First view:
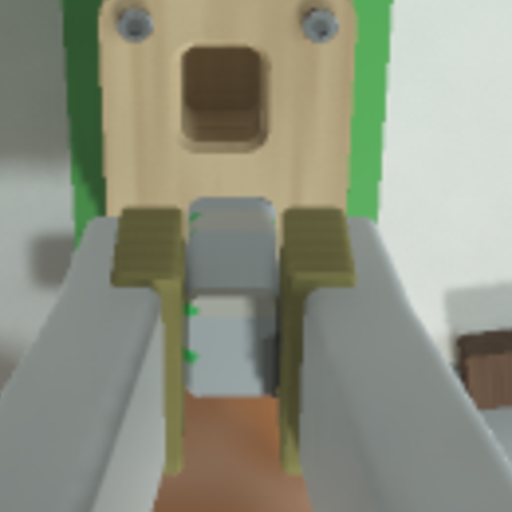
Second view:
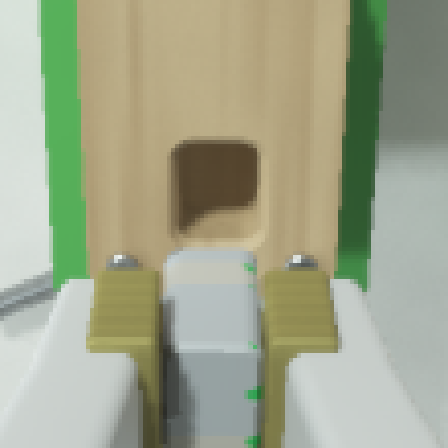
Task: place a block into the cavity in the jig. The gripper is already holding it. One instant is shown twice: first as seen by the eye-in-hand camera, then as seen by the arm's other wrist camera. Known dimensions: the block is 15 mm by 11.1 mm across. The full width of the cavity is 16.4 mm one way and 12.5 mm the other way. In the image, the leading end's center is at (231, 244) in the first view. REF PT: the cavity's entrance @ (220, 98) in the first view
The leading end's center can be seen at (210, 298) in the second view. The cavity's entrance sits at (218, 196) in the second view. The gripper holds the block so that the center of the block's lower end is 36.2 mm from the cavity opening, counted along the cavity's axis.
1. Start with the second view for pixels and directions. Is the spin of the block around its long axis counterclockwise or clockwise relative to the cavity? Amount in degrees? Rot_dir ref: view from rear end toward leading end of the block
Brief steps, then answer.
Across its leading end, its midline runs from (172, 298) to (249, 298)
Matched to the cavity, that would run from (172, 298) to (249, 298)
So it's rolled about 0°
=> 0 degrees

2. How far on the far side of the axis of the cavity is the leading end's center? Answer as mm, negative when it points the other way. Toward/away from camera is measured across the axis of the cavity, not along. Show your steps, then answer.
The second view: leading end at (210, 298), cavity at (218, 196)
The first view: leading end at (231, 244), cavity at (220, 98)
Let g be the gap along the axis, d the offset away from the second view's camera, and s the offset to the right in the second view
s ≈ -1.3 mm
In the second view it looks 12.6 mm out along the axis: 0.45 g + 0.89 d + 0.01 s = 12.6
In the first view it looks 18.9 mm out along the axis: 0.42 g - 0.91 d + 0.02 s = 18.9
Solving: g = 36.2 mm, d = -4.1 mm
=> -4.1
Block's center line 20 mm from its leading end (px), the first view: (232, 336)
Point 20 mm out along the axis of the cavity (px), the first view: (220, 158)
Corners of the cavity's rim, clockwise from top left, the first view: (179, 48), (262, 49), (260, 146), (180, 145)
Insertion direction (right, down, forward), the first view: [0.00, -0.44, 0.90]
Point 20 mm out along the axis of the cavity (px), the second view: (220, 262)
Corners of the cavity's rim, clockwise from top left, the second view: (176, 146), (261, 146), (258, 244), (177, 244)
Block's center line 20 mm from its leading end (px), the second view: (211, 393)
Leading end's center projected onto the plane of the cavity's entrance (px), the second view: (209, 171)
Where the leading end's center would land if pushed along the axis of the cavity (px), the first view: (229, 122)
